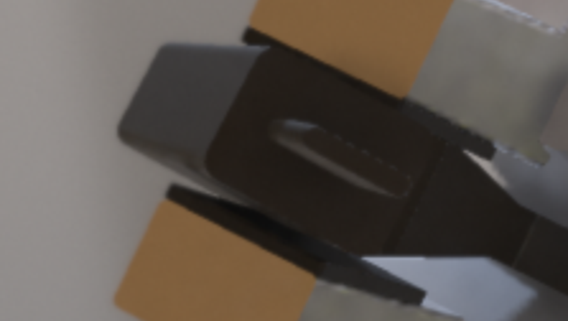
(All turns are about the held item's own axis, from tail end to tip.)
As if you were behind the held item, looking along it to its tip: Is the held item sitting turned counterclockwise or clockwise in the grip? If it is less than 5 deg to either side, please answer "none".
none
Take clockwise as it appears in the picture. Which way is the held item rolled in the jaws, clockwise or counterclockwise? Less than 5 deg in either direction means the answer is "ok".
ok
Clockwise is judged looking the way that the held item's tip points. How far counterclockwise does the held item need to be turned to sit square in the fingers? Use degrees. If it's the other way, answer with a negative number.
-3
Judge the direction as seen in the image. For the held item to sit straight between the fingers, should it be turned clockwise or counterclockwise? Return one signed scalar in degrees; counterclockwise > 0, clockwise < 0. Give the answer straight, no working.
3
